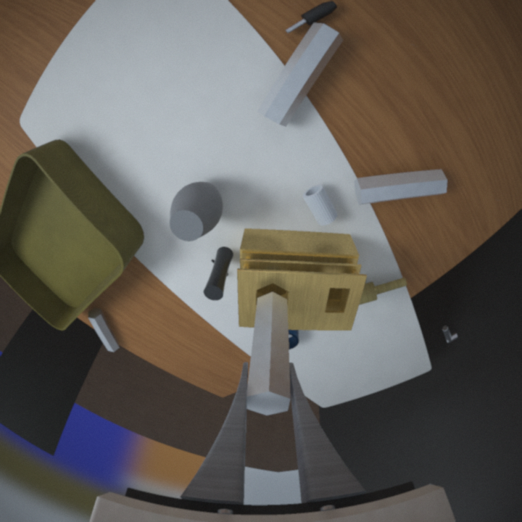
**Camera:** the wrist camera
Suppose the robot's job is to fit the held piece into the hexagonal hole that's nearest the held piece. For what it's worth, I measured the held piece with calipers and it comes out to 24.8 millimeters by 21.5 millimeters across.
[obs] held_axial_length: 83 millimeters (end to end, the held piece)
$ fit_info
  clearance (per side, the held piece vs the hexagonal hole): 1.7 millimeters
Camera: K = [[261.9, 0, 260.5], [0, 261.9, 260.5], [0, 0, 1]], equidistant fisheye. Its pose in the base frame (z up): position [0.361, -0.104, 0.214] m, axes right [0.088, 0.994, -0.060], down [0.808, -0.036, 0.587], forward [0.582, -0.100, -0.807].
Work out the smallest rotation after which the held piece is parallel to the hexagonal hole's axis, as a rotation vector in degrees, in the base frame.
[0, 0, 0]
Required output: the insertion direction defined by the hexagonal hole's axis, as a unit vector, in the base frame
[0.13, -0.01, -0.99]
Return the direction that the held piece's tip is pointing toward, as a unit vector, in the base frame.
[0.14, -0.02, -0.99]
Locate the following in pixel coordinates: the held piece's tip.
(271, 305)
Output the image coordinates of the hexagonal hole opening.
(272, 298)
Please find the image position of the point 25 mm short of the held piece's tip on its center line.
(271, 328)
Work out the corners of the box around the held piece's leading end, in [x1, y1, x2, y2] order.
[257, 292, 286, 317]
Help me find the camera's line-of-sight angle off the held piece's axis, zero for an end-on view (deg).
38
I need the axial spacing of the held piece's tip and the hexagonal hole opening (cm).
1.1
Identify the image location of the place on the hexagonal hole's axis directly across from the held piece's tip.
(271, 307)
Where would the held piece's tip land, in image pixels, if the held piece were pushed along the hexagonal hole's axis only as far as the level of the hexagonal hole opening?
(272, 296)
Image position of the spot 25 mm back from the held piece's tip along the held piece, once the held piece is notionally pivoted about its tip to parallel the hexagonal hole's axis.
(271, 328)
